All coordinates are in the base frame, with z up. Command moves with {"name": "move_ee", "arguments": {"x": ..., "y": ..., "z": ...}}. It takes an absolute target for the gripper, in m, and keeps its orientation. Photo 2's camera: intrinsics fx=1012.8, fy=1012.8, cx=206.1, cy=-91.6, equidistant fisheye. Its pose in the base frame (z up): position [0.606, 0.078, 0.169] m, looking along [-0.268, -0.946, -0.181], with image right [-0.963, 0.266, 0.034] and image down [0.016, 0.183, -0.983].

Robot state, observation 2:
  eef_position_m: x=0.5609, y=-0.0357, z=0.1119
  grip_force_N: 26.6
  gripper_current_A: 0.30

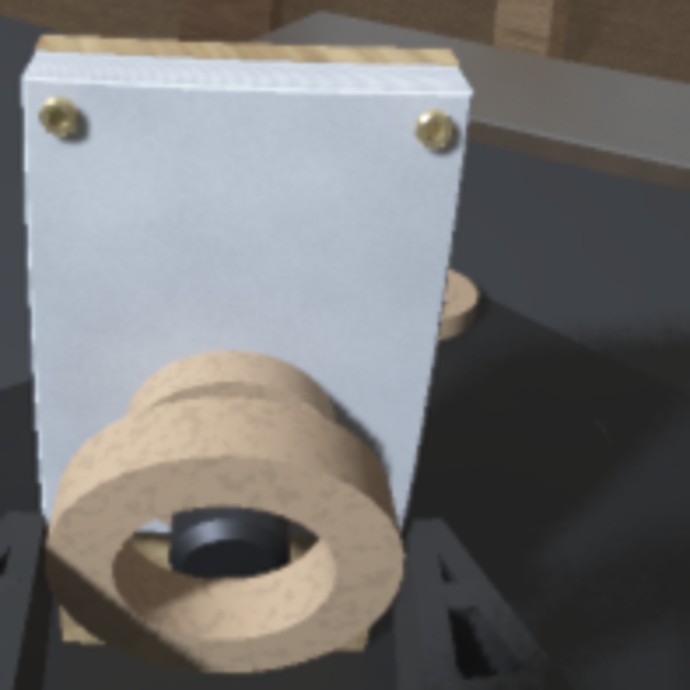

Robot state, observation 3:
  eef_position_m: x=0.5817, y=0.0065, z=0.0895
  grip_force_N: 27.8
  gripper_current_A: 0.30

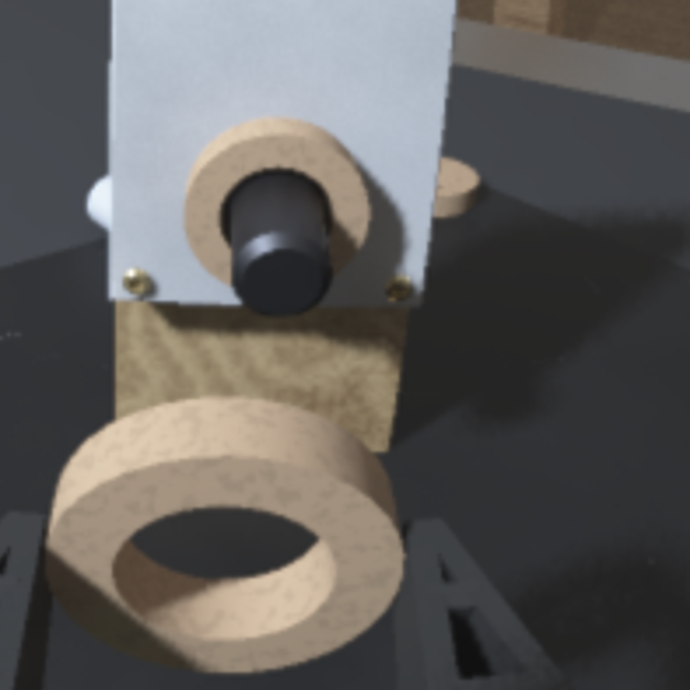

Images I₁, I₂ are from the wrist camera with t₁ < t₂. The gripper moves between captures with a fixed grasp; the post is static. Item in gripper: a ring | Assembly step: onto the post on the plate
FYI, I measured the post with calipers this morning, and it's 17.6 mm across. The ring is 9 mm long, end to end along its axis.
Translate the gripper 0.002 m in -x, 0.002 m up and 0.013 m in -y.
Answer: {"name": "move_ee", "arguments": {"x": 0.5797, "y": -0.0065, "z": 0.0915}}
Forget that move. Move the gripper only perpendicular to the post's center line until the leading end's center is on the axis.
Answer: {"name": "move_ee", "arguments": {"x": 0.5723, "y": 0.0093, "z": 0.0778}}
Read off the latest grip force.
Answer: 27.8 N
